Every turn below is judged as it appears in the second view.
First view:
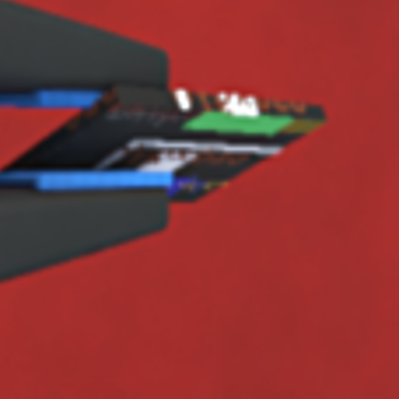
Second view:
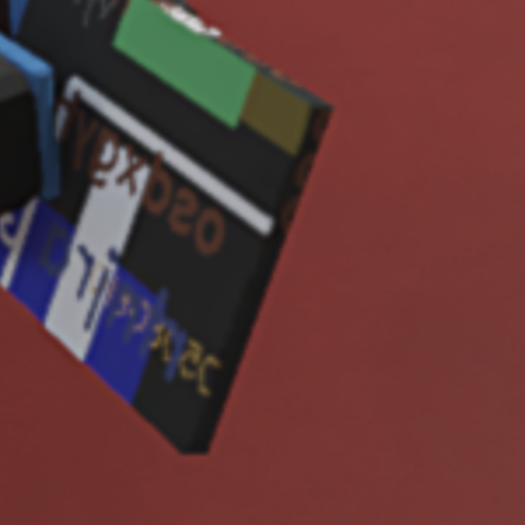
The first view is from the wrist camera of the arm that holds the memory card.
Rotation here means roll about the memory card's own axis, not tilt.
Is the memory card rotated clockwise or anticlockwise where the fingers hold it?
Clockwise
